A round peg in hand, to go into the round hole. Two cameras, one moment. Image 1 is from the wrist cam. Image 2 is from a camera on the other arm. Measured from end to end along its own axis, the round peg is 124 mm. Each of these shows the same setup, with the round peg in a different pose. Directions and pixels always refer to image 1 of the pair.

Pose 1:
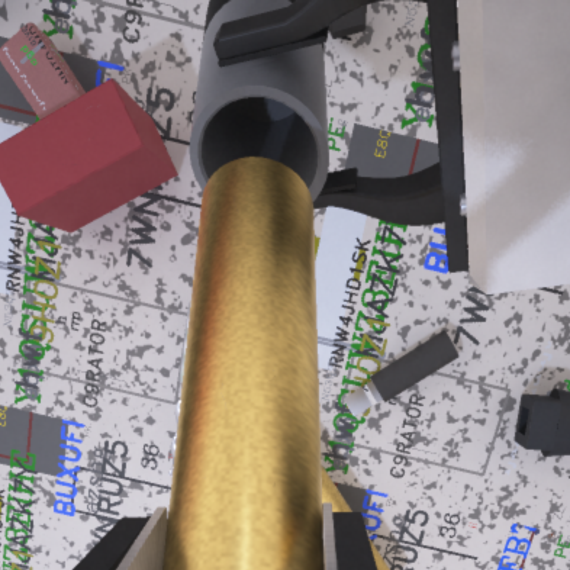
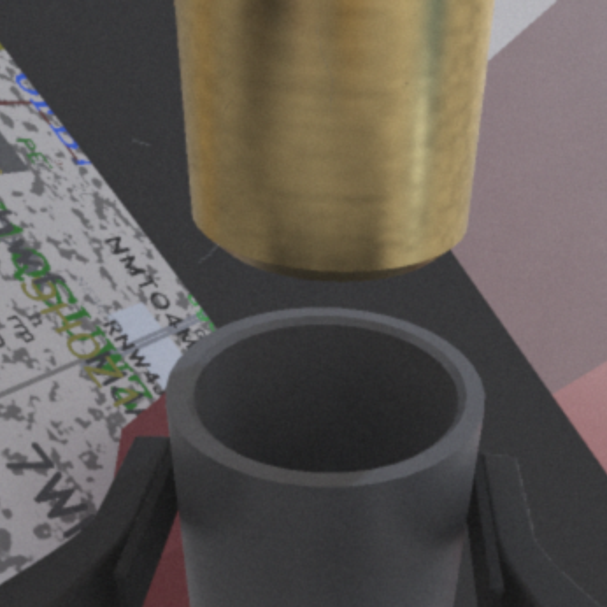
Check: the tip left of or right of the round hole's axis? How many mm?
0.0 mm
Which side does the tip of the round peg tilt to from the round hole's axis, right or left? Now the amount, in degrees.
0 degrees
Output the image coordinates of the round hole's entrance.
(260, 160)

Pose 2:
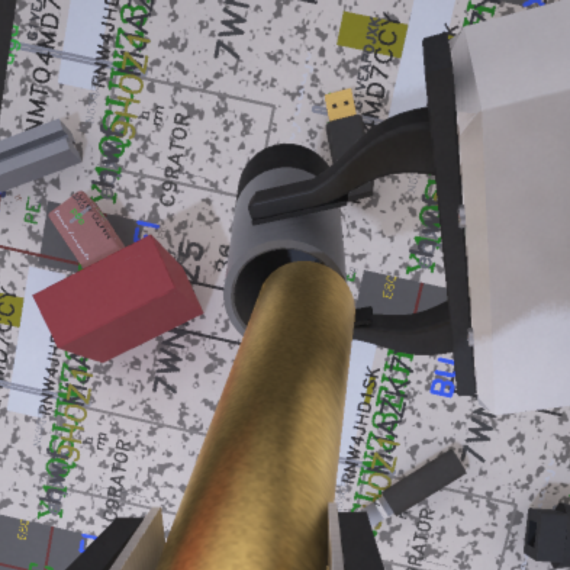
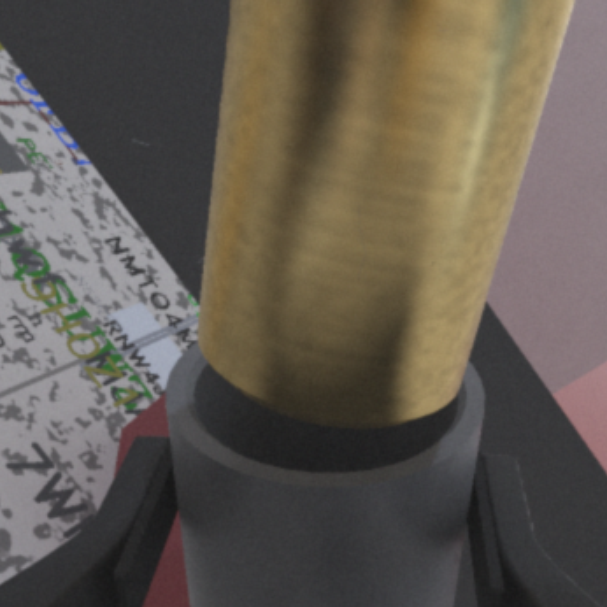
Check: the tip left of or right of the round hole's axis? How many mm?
5.8 mm right
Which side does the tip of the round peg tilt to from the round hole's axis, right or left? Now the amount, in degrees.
7 degrees right
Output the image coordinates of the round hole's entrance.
(286, 300)

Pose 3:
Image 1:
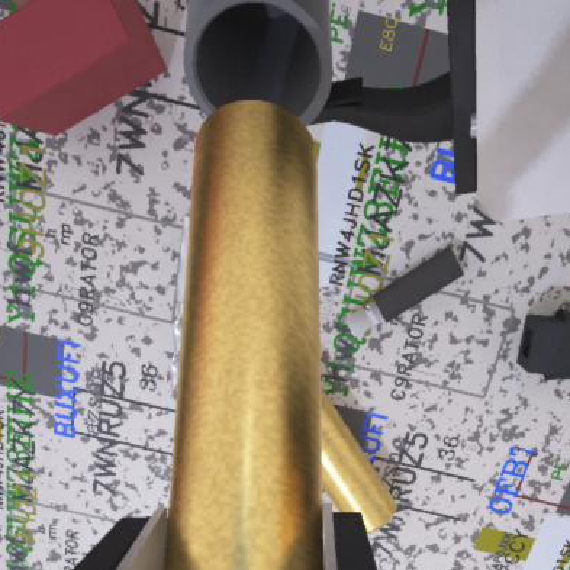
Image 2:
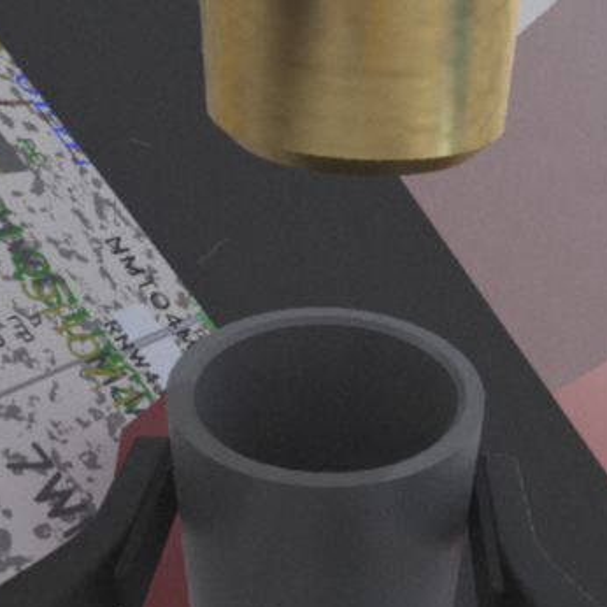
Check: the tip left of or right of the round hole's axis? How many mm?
0.3 mm left
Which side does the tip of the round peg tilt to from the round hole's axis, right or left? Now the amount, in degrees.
1 degree right
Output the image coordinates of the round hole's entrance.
(258, 73)

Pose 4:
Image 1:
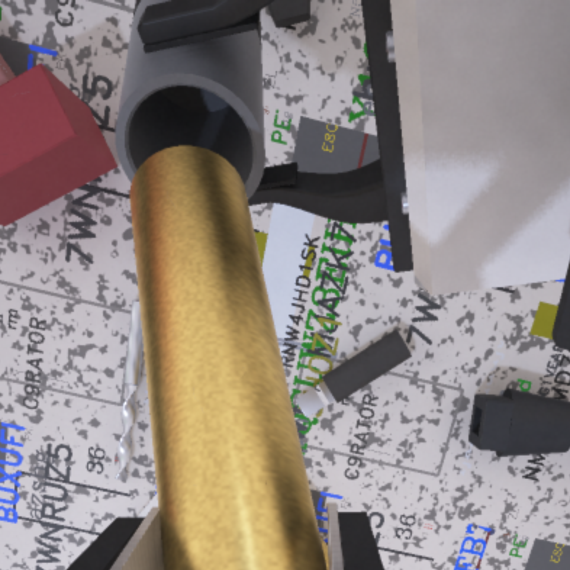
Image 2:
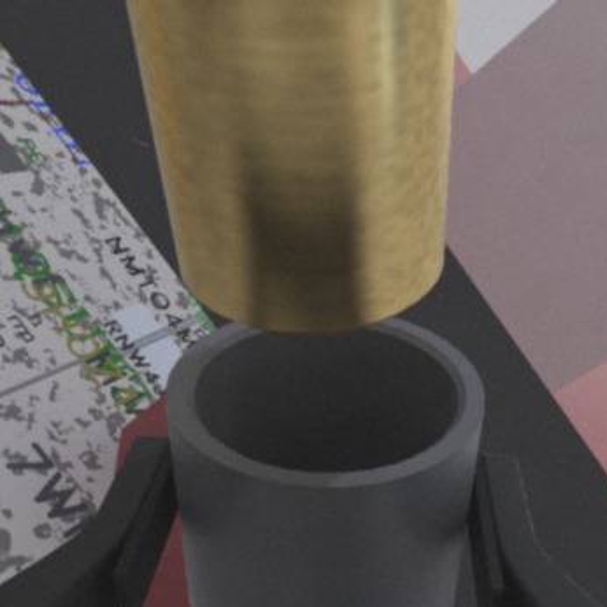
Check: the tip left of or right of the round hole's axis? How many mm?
0.2 mm left
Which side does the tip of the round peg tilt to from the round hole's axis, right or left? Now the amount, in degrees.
8 degrees left
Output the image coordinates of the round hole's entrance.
(191, 153)

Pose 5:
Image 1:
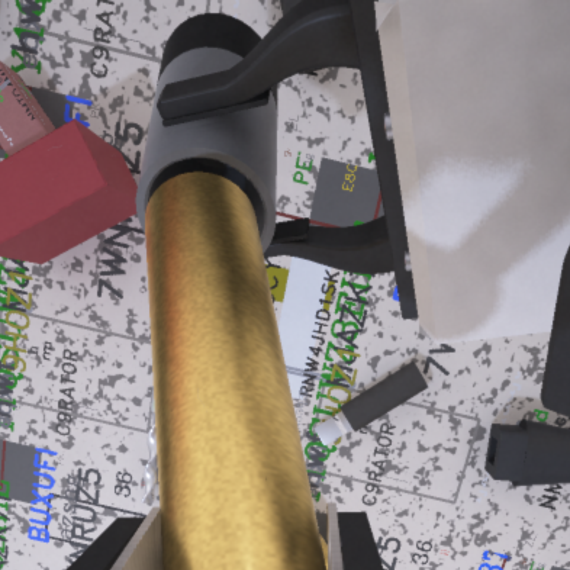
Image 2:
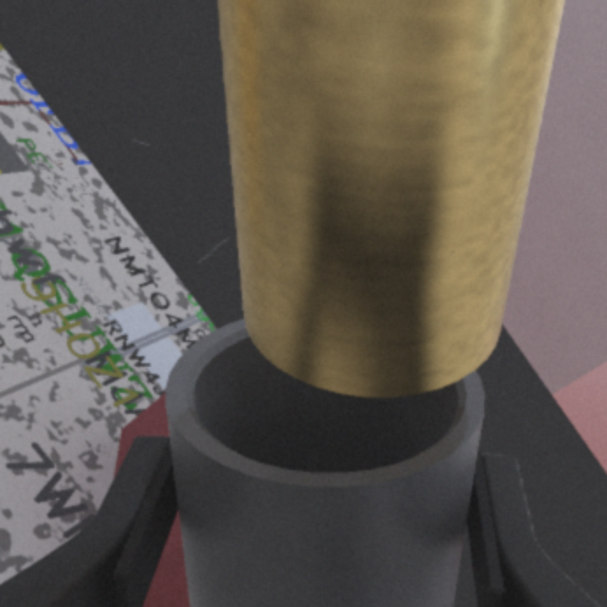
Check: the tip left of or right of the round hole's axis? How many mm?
1.3 mm left
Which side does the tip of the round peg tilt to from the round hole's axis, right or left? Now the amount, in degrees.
8 degrees left
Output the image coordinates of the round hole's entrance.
(206, 216)

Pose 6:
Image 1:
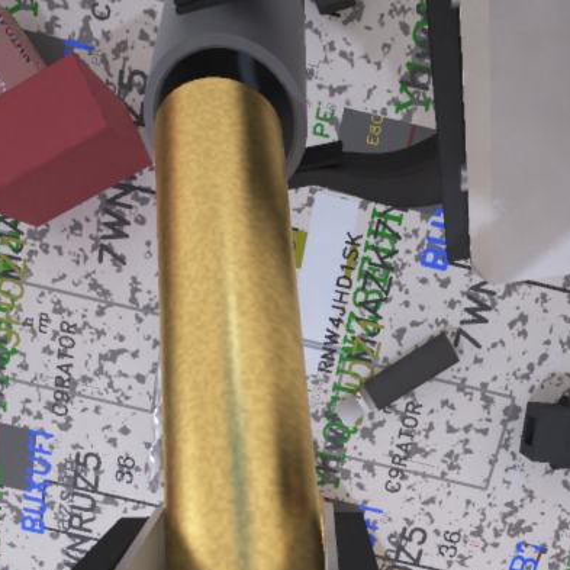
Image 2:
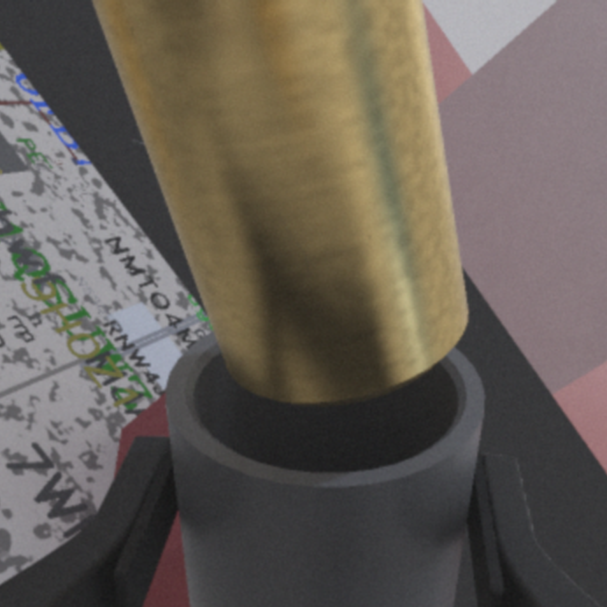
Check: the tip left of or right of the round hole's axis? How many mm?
1.5 mm left
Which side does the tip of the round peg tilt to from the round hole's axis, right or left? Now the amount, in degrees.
7 degrees left
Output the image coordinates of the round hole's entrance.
(226, 127)
